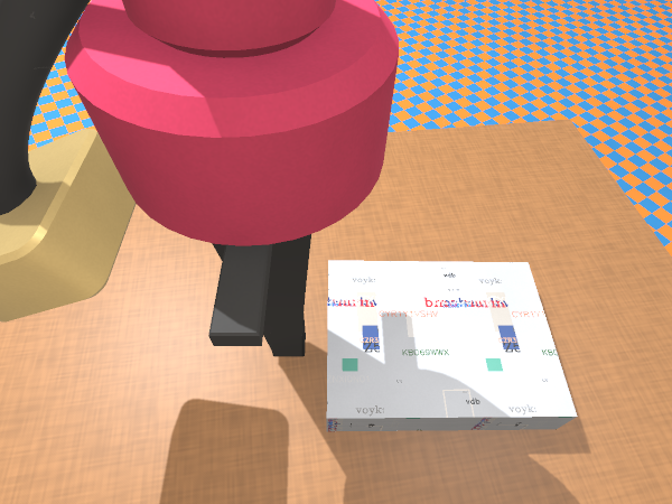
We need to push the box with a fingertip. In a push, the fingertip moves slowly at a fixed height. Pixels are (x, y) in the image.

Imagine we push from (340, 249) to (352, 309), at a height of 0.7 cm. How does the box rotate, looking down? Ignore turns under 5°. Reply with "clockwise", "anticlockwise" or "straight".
anticlockwise
